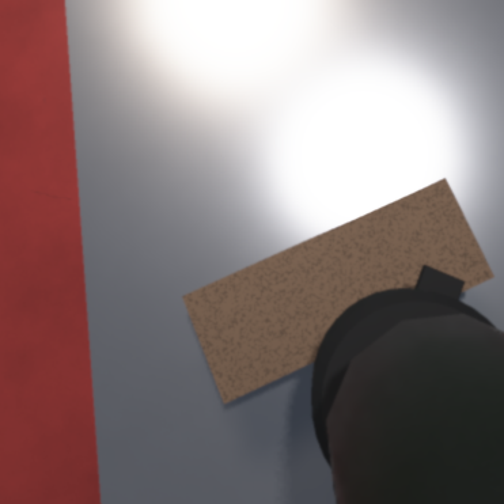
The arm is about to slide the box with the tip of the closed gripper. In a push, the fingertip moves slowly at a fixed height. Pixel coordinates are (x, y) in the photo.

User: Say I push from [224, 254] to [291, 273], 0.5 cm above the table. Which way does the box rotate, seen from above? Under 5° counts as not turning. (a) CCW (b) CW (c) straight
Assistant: a
